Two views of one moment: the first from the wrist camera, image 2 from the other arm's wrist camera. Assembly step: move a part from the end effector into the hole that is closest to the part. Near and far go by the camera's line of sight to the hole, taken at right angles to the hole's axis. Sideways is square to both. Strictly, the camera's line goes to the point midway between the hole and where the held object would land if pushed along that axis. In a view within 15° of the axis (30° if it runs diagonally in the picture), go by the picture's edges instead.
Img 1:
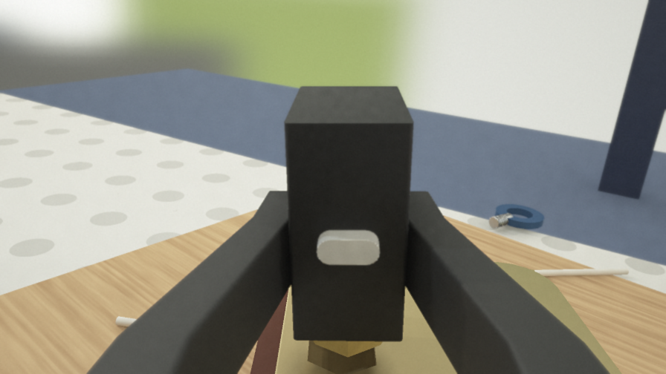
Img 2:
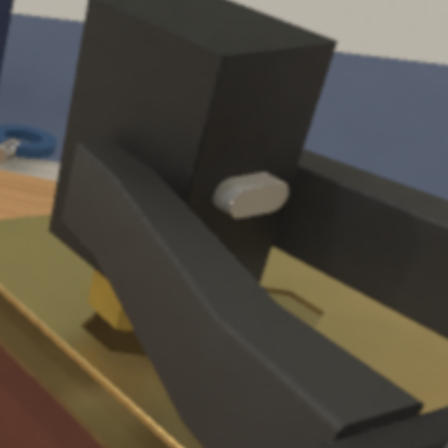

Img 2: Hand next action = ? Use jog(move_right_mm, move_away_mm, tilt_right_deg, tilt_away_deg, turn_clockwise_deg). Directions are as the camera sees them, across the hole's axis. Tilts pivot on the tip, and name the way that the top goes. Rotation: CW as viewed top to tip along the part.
jog(0.0, -2.0, 2, 4, -1)
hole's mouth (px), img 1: [341, 350]
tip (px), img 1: [347, 332]
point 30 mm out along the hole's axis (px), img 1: [349, 266]
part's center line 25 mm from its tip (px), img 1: [348, 263]
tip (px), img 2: [135, 309]
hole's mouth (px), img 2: [128, 332]
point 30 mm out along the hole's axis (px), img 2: [159, 224]
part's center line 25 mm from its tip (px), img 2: [156, 221]
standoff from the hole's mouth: 5.7 mm
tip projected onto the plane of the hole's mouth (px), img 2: [129, 328]
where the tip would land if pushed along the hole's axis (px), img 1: [346, 347]
